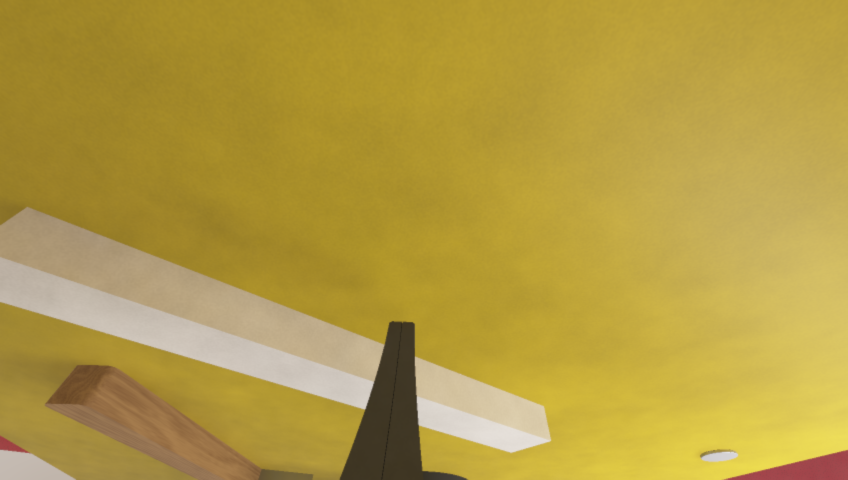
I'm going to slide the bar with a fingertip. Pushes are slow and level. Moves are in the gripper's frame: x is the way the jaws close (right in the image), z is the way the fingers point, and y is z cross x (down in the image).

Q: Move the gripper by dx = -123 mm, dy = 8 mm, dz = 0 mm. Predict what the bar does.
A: It slides, and turns counterclockwise by about 15° (seen from above).
